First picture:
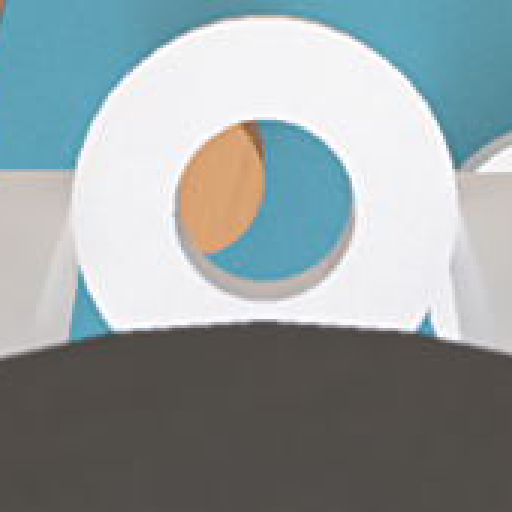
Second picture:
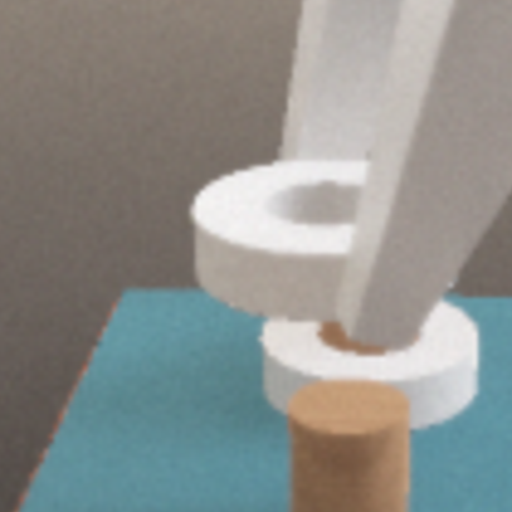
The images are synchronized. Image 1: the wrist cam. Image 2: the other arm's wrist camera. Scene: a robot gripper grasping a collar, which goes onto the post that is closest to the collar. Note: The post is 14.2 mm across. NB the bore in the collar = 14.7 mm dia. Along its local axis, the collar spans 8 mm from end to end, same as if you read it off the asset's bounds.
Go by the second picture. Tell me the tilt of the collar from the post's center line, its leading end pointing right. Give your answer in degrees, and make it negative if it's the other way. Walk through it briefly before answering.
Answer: Leading end at (327, 269)
10 mm back along its center line: (326, 188)
If it were straight, that would be at (326, 188)
The difference has a component of 0.0 px right
At about 8.78 px/mm, that's 0.0 / 8.78 = 0.0 mm
Its back end leans asin(0.0 / 10) = 0° that way
=> 0
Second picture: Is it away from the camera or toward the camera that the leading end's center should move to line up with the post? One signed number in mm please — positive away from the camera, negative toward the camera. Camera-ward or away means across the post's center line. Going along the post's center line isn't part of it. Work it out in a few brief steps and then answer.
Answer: Leading end at (327, 269), post at (348, 404)
Gap along the axis ≈ 14.3 mm
Pushed straight on, it lands at (328, 378)
Its miss has a component of 26.7 px away from the camera
Scale that way ≈ 3.85 px/mm
Offset = 26.7 / 3.85 = 6.9 mm
=> -6.9
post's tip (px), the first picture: (187, 181)
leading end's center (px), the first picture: (265, 195)
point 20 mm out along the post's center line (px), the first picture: (175, 216)
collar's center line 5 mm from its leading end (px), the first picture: (265, 204)
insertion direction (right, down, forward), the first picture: [-0.02, -0.03, 1.00]
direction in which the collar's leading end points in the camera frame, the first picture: [-0.02, -0.03, 1.00]
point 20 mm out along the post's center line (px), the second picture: (347, 245)
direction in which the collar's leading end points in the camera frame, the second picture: [0.02, 0.86, 0.51]
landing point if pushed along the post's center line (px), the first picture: (265, 171)
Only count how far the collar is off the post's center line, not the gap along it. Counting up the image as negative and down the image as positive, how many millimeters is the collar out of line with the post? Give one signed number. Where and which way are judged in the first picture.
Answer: -0.8 mm
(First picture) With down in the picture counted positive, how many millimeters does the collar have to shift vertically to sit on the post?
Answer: 0.8 mm
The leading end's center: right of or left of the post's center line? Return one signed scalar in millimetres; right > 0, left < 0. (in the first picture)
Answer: 7.3
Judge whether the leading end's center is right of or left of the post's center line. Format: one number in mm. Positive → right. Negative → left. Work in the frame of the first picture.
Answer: 7.3
